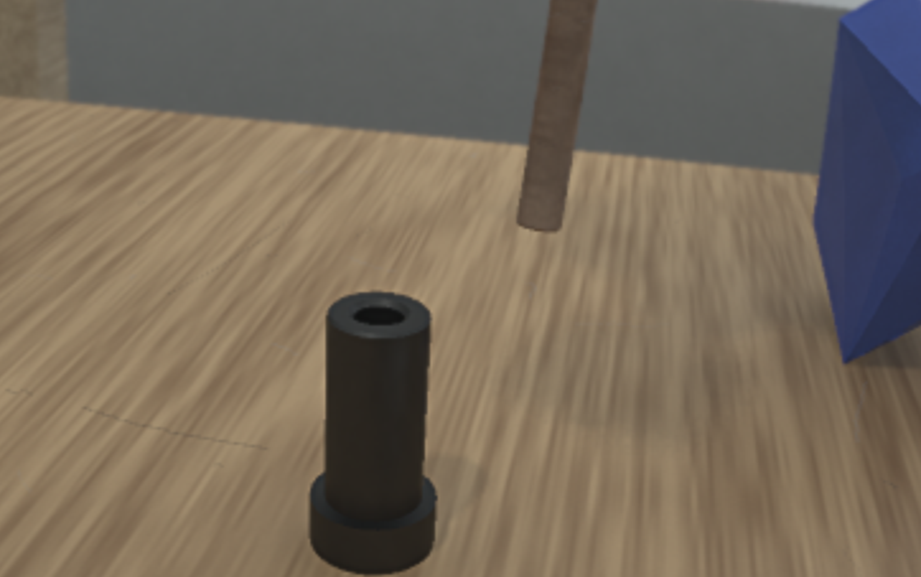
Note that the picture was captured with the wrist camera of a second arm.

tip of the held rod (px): (538, 227)
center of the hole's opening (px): (379, 311)
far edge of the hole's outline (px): (381, 301)
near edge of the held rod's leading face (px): (539, 231)
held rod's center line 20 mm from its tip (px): (561, 81)
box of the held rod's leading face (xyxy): [518, 223, 557, 232]
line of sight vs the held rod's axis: 80.0°
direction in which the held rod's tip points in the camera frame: [-0.14, 0.98, 0.14]
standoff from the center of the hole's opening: 6.7 mm
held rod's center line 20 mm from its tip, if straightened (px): (549, 84)
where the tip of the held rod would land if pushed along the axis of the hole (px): (534, 273)
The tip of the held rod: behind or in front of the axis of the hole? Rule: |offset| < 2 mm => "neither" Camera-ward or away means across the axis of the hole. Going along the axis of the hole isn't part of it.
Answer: behind
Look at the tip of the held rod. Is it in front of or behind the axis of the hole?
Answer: behind
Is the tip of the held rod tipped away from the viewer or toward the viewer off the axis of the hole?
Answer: toward
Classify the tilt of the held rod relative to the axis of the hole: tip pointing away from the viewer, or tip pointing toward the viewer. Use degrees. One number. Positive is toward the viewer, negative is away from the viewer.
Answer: 10.5
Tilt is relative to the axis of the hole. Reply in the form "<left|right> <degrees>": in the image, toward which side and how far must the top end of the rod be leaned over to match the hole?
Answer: left 5.2
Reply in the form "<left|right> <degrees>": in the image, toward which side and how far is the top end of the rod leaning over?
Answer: right 5.2
